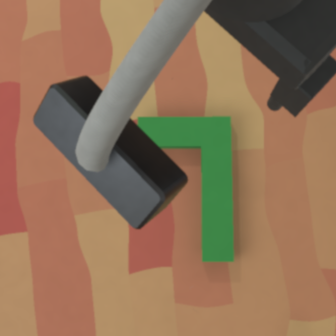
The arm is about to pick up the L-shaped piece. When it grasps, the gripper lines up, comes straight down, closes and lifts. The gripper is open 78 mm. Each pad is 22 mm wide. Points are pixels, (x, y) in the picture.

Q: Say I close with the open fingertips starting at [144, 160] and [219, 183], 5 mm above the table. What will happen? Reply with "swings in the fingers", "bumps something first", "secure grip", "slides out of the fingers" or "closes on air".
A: bumps something first
